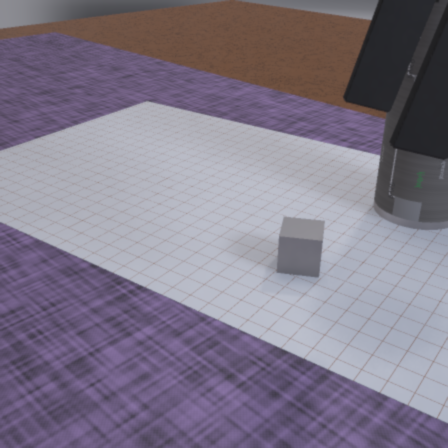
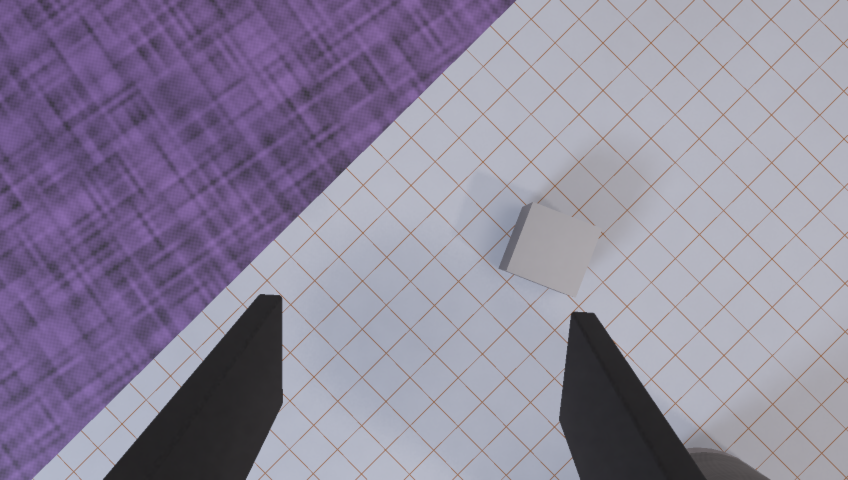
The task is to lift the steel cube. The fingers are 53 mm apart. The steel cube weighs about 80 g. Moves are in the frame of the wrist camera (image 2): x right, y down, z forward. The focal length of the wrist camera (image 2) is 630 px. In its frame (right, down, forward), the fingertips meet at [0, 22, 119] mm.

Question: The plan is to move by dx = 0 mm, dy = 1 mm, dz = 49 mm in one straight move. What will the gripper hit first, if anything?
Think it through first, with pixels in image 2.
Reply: Path of the gripper's tip: [423, 357] to [425, 326]
Height above the table: 87 mm to 38 mm
Nothing is in the way.
Answer: Nothing

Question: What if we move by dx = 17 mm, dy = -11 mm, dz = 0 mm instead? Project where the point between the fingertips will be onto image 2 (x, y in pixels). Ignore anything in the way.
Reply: [513, 301]

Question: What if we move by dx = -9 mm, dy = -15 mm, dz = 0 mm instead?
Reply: [374, 275]

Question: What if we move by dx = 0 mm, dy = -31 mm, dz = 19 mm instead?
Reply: [423, 198]

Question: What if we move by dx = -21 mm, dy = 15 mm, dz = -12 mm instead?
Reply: [298, 460]

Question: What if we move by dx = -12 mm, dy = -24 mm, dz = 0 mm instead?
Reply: [360, 230]

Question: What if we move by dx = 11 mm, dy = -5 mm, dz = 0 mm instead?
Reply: [481, 331]
